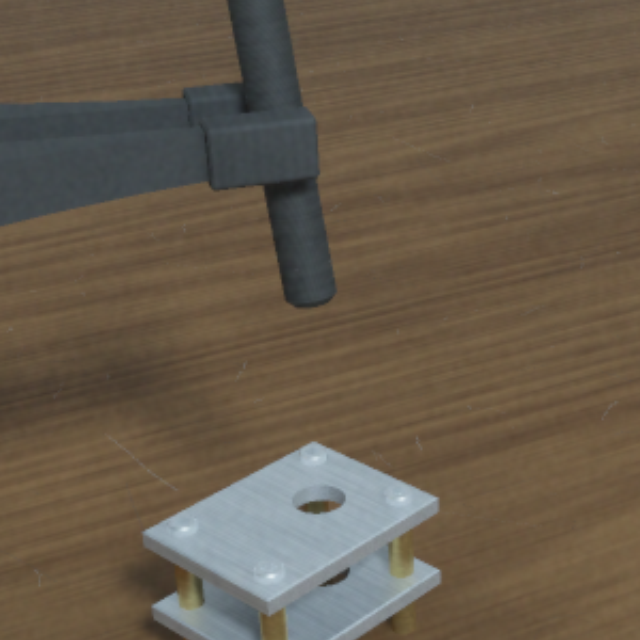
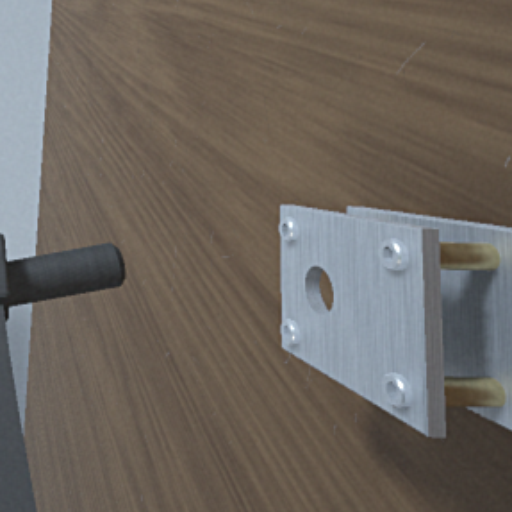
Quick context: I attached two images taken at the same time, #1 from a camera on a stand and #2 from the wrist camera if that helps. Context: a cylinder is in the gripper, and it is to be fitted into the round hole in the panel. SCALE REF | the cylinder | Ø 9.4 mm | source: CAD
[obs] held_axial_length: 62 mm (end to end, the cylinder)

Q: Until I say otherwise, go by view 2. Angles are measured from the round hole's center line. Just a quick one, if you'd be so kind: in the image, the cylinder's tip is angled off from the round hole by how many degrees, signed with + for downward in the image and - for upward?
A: -11.0°
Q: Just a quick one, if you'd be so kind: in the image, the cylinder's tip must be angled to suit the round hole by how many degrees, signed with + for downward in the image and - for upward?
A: +11.0°
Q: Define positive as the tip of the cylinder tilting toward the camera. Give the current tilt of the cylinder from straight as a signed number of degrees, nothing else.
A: 3.7
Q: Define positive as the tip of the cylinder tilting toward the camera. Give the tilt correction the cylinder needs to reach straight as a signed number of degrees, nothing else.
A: -3.7
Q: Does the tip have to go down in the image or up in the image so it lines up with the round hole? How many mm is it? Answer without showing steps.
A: down, 4.9 mm
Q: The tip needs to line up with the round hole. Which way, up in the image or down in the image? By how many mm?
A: down, 4.9 mm
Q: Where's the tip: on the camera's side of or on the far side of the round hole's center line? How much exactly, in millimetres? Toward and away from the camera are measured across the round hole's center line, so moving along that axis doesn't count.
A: camera's side, 4.6 mm
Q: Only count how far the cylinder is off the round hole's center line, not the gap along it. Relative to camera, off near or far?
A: Near
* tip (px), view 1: [312, 302]
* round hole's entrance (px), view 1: [318, 499]
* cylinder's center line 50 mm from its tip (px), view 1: [259, 20]
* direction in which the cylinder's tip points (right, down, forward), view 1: [0.15, 0.93, 0.33]
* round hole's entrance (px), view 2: [318, 290]
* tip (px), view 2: [121, 263]
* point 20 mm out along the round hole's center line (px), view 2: [229, 288]
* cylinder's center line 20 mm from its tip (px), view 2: [30, 280]
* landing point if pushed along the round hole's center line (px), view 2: [327, 267]
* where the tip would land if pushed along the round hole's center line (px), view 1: [326, 516]
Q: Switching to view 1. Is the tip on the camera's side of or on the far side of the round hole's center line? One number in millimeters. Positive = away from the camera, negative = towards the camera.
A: -6.6
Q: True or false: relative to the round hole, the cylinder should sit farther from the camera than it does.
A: True
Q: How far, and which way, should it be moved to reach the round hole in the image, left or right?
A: 1.3 mm left
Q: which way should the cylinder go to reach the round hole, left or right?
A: left
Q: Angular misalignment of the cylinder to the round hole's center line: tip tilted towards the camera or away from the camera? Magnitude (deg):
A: towards, 9.5 degrees
